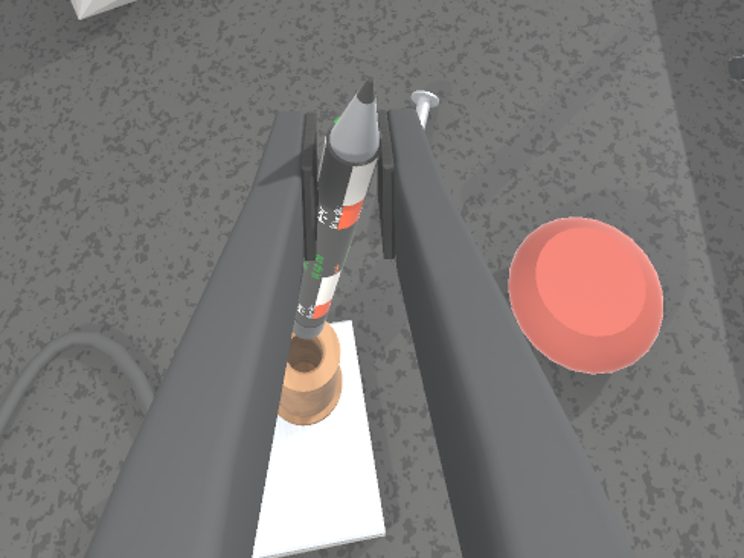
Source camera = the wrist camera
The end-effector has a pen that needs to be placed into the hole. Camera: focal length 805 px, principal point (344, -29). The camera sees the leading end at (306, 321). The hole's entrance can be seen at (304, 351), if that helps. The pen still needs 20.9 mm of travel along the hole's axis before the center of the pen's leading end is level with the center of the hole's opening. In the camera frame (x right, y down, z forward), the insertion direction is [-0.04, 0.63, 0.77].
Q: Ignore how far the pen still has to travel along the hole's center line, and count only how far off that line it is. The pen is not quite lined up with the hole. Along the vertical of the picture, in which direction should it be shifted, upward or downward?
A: Downward
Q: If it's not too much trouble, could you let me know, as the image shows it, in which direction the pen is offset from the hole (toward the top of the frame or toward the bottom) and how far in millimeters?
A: Toward the top of the frame, 3.1 mm
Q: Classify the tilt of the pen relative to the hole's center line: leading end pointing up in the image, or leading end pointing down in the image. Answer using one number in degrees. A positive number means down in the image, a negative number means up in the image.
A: -1
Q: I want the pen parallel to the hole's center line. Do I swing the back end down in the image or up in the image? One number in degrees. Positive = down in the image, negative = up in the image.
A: -1
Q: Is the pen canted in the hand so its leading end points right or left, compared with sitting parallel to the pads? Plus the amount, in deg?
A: left, 7°
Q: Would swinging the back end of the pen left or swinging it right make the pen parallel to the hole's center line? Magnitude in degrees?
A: left, 4°
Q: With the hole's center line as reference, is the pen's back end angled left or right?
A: right
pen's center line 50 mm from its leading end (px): (321, 266)
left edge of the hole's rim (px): (285, 351)
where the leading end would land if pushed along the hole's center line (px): (306, 341)
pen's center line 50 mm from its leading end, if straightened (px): (307, 261)
